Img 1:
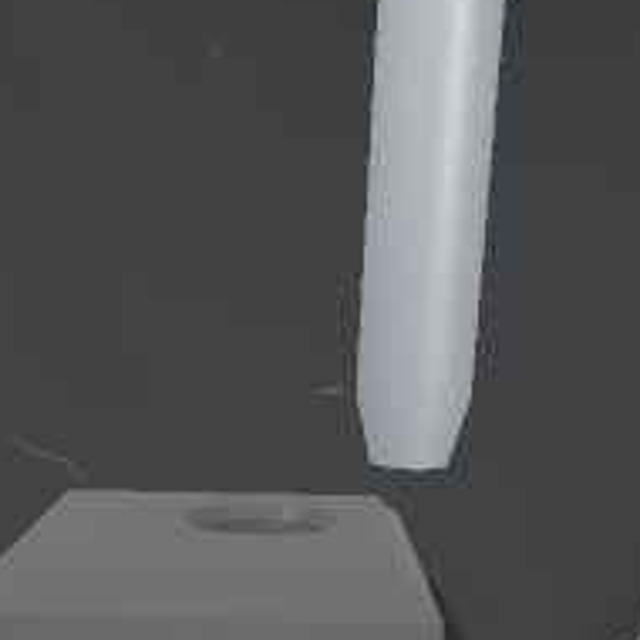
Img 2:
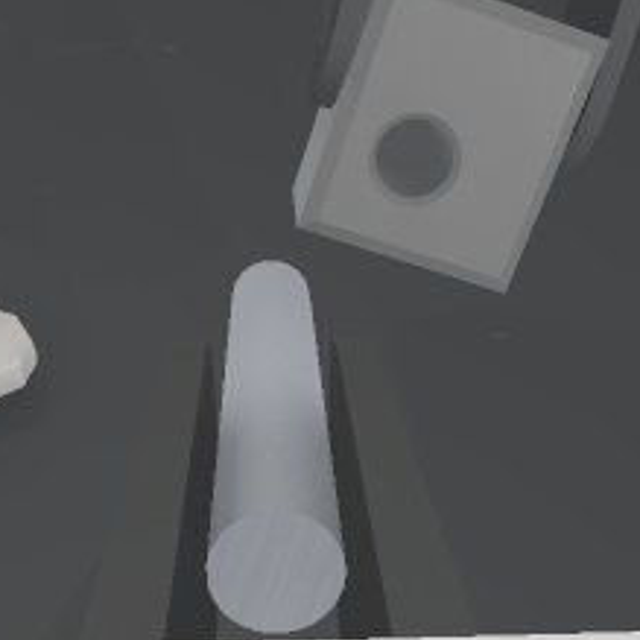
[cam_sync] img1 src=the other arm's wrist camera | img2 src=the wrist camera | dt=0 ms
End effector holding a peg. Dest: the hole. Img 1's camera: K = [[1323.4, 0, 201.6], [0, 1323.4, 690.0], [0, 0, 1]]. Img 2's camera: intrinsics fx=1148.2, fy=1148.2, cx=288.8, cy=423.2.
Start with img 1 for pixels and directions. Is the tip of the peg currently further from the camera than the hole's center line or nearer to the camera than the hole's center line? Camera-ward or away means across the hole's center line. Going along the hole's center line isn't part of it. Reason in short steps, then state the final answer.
Img 1: leading end at [408, 462], hole at [261, 518]
Img 2: leading end at [270, 286], hole at [414, 160]
Let g be the gap along the axis, d the offset away from img 1's camera, and s the offset to the right in img 1
s ≈ 12.2 mm
In img 1 it looks 5.4 mm out along the axis: 0.98 g + 0.18 d - 0.01 s = 5.4
In img 2 it looks -25.6 mm across the axis (right is positive): -0.82 d - 0.58 s = -25.6
Solving: g = 1.5 mm, d = 22.6 mm
Answer: further

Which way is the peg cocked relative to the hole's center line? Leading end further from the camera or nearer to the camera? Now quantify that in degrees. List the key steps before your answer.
If it were straight, the peg would be seen about 82° from end-on
It's seen about 80° from end-on
Its back end leans 82 - 80 = 2° nearer to the camera, so its leading end points further from the camera
Answer: further, 2°

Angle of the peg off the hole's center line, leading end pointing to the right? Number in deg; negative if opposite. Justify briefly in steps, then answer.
Leading end at [408, 462]
30 mm back along its center line: [433, 110]
If it were straight, that would be at [428, 111]
The difference has a component of 4.2 px to the right
At about 11.83 px/mm, that's 4.2 / 11.83 = 0.4 mm
Its back end leans asin(0.4 / 30) = 1° that way, so its leading end points to the left
Answer: -1

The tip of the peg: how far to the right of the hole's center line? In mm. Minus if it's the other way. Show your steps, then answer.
Leading end at [408, 462], hole at [261, 518]
Gap along the axis ≈ 1.4 mm
Pushed straight in, it lands at [407, 477]
Its miss has a component of 143.7 px to the right
Scale that way ≈ 11.75 px/mm
Offset = 143.7 / 11.75 = 12.2 mm
Answer: 12.2
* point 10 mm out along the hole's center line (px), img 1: [264, 387]
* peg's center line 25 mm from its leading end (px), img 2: [271, 342]
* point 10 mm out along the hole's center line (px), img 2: [424, 175]
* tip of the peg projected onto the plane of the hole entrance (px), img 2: [270, 283]

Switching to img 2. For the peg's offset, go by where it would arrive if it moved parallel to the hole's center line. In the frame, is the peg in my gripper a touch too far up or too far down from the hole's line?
down

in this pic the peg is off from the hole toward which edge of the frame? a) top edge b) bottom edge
b
